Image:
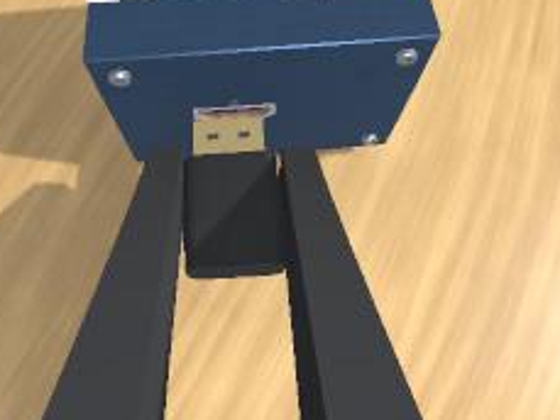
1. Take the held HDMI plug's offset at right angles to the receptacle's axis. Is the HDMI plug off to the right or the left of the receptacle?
It's off to the left.

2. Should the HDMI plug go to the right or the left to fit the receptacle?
It should go to the right.

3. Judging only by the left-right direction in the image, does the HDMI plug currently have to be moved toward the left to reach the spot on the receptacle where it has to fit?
No

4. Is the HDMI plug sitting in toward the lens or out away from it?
out

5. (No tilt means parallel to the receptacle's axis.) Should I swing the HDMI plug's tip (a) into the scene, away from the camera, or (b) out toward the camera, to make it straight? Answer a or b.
b

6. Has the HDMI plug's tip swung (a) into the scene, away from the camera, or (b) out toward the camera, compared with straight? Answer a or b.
a
